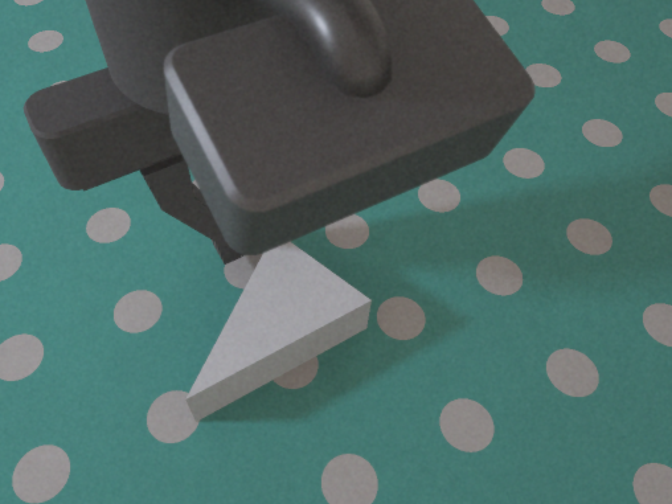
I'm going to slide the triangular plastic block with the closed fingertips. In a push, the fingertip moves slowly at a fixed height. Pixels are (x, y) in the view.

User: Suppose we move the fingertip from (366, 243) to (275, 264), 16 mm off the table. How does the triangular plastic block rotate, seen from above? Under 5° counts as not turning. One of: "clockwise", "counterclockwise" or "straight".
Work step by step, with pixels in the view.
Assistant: In the view, it goes mostly left.
The center of mass is at (281, 319).
The push's line passes above the center of mass.
Pushing left, above the center of mass, turns it counterclockwise.
Answer: counterclockwise
